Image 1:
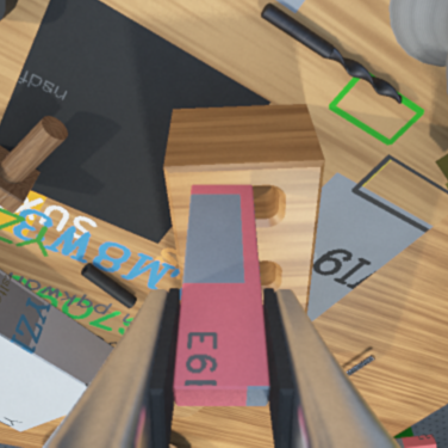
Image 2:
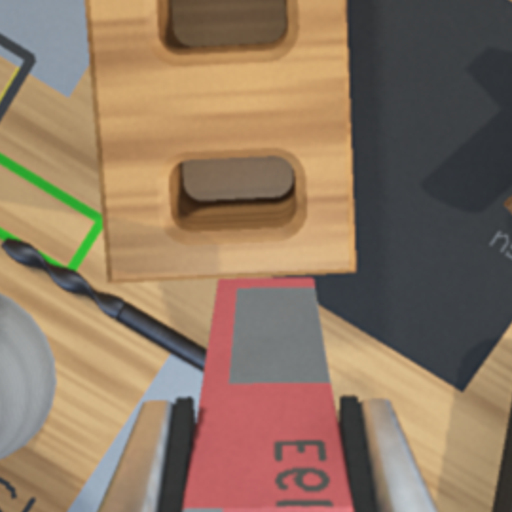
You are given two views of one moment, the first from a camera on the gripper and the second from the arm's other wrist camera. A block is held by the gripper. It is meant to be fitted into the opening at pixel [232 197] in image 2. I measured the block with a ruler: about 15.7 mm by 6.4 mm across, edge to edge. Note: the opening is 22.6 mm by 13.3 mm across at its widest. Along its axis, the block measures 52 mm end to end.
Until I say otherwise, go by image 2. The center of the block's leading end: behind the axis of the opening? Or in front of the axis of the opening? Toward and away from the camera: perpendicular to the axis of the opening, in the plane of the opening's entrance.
Behind

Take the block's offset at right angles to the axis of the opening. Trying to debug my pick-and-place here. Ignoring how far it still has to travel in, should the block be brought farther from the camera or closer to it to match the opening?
Closer

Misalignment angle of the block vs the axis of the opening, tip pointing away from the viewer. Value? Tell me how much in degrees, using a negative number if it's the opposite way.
-0.2

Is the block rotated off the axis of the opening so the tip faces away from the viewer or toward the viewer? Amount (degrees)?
0.2 deg toward

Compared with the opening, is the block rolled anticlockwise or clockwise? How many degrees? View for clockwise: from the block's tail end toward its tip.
2.6 deg clockwise

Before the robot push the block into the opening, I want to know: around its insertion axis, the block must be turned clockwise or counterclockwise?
Counterclockwise

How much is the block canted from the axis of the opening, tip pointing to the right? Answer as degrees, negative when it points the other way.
-0.6
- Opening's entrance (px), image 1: [241, 207]
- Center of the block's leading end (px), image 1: [221, 193]
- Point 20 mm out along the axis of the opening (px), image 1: [244, 260]
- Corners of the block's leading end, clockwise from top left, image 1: [191, 183], [252, 183], [251, 202], [192, 202]
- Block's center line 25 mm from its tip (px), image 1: [221, 268]
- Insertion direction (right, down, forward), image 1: [-0.01, -0.59, 0.81]
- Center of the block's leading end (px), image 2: [265, 295]
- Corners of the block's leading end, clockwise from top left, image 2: [217, 277], [313, 276], [313, 313], [218, 314]
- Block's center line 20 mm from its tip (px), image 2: [266, 359]
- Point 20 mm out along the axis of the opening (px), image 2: [225, 236]
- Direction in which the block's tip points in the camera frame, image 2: [0.00, -0.12, 0.99]
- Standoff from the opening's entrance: 9.6 mm
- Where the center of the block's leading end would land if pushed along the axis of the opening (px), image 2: [265, 272]
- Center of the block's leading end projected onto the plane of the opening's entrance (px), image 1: [221, 170]
